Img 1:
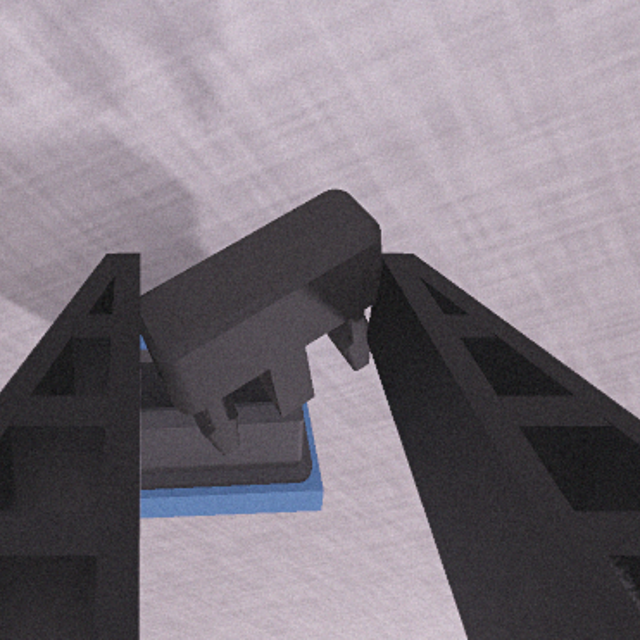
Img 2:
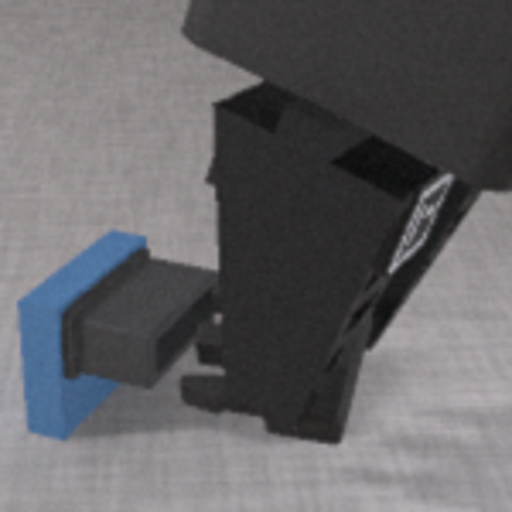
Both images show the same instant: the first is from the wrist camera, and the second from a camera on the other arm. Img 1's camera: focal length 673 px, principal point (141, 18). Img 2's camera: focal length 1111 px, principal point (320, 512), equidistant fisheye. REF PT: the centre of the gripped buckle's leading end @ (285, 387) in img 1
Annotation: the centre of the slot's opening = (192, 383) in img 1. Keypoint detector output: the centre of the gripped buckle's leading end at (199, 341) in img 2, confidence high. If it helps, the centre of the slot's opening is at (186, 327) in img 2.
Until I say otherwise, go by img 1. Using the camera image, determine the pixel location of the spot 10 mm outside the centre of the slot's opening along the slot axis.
(188, 355)
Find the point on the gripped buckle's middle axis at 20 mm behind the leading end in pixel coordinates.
(269, 322)
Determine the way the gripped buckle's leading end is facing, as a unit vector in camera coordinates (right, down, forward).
[0.24, 0.79, 0.57]
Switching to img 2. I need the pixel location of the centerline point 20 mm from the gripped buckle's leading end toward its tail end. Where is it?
(290, 357)
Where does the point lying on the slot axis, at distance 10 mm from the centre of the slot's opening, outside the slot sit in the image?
(226, 336)
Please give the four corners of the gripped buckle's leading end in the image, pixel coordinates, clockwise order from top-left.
(215, 281), (218, 303), (182, 404), (178, 383)
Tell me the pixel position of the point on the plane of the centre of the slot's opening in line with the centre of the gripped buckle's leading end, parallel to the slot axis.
(156, 332)
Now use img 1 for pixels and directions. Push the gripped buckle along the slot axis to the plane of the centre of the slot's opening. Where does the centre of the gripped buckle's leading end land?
(284, 415)
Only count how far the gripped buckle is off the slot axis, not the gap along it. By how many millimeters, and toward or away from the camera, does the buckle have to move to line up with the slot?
5.4 mm away from the camera.
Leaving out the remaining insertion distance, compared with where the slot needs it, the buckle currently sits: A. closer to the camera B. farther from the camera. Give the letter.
A
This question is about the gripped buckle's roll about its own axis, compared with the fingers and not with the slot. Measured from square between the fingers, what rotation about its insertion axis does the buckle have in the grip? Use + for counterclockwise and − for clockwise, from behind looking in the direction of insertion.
24.4°
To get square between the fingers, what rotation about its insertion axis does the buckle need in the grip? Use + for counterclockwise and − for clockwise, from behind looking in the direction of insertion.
-24.4°
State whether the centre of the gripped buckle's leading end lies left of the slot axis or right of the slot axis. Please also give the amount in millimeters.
15.8 mm right
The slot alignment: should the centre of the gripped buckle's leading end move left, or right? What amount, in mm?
15.8 mm left
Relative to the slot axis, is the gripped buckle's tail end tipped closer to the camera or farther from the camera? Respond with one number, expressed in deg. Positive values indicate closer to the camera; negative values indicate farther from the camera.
0.0
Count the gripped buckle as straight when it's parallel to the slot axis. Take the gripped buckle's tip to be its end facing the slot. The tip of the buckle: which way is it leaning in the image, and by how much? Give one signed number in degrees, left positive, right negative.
-7.0°
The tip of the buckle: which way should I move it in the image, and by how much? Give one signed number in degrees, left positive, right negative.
7.0°
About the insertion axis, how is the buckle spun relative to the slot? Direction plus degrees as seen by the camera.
CCW 24.4°
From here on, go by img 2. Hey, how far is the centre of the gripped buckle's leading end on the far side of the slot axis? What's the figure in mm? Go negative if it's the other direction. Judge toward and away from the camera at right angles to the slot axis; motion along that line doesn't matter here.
-16.5
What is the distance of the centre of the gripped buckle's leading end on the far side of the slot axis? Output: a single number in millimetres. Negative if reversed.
-16.5
